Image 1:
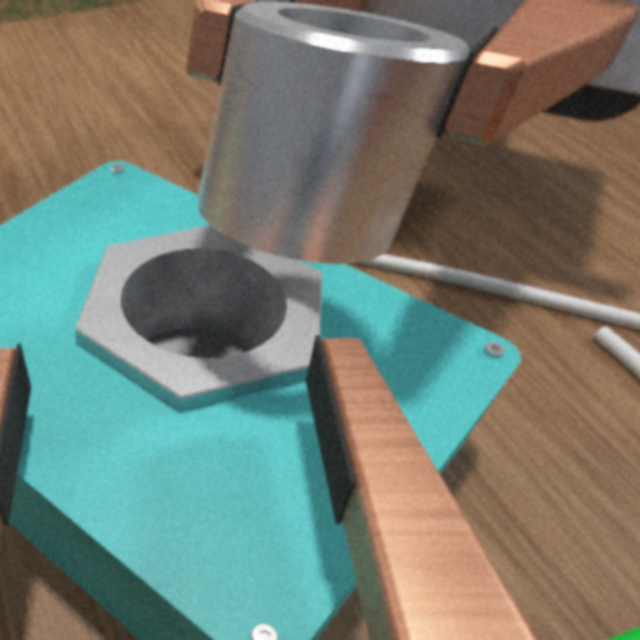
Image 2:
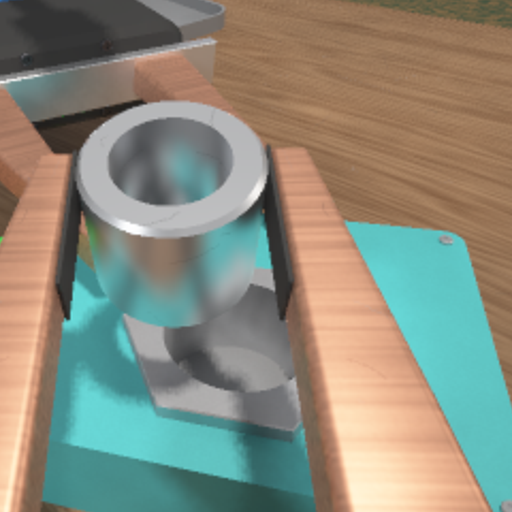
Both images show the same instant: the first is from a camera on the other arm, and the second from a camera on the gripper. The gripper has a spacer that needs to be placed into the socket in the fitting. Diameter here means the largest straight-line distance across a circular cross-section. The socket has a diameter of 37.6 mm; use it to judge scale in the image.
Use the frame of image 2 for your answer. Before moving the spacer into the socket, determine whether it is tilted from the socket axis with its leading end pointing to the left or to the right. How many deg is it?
0 deg
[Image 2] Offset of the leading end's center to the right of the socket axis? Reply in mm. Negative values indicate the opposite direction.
-16
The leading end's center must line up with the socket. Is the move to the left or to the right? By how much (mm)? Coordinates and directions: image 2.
16 mm right
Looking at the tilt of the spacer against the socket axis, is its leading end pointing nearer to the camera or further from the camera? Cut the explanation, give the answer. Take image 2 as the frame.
Further
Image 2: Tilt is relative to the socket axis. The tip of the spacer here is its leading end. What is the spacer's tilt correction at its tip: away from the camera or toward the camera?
The tip needs 13° toward the camera.
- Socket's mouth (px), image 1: (202, 298)
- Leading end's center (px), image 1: (292, 218)
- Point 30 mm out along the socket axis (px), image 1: (217, 176)
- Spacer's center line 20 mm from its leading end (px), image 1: (328, 103)
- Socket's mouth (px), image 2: (236, 331)
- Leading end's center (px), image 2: (173, 257)
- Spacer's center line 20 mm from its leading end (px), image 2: (171, 199)
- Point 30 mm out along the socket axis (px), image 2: (243, 239)
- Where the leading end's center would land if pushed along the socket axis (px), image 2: (174, 334)
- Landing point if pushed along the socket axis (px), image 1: (269, 319)
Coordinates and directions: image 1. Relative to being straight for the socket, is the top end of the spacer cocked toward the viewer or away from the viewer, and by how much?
Away from the viewer, 12°
